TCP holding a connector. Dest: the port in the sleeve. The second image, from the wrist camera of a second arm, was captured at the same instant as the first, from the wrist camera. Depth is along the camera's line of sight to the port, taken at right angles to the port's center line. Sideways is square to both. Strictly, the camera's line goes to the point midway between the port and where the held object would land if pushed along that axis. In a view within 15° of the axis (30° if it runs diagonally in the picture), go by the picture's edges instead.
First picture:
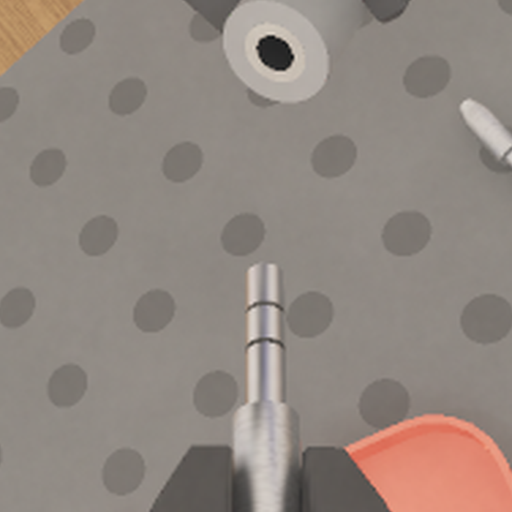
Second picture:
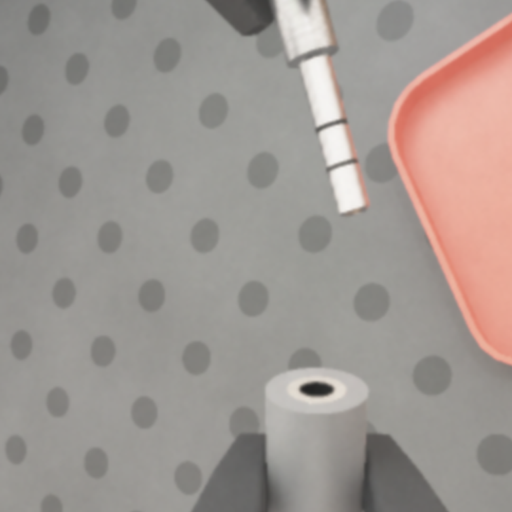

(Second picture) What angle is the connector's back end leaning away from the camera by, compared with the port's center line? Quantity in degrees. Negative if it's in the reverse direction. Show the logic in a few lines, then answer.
If it were straight, the connector would be seen about 77° from end-on
It's seen about 93° from end-on
Its back end leans 93 - 77 = 16° away from the camera, so its tip points towards the camera
Answer: 16

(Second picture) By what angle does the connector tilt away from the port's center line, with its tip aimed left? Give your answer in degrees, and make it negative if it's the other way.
-17

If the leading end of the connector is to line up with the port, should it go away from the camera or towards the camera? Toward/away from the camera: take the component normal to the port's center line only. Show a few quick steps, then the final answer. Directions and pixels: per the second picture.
The second picture: tip at (355, 214), port at (316, 389)
The first picture: tip at (264, 271), port at (275, 53)
Let g be the gap along the axis, d the offset away from the second picture's camera, and s the offset to the right in the second picture
s ≈ 6.4 mm
In the second picture it looks 34.6 mm out along the axis: 0.9 g + 0.44 d - 0.01 s = 34.6
In the first picture it looks 19.2 mm across the axis (right is positive): 0.92 d - 0.4 s = 19.2
Solving: g = 27.0 mm, d = 23.7 mm
Answer: towards
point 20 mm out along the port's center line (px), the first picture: (225, 125)
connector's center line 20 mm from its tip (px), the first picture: (265, 367)
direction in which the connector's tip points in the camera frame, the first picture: [0.00, -0.82, 0.57]
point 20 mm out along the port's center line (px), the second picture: (318, 286)
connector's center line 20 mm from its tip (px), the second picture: (327, 111)
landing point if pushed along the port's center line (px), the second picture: (350, 341)
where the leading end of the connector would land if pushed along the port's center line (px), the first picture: (323, 171)
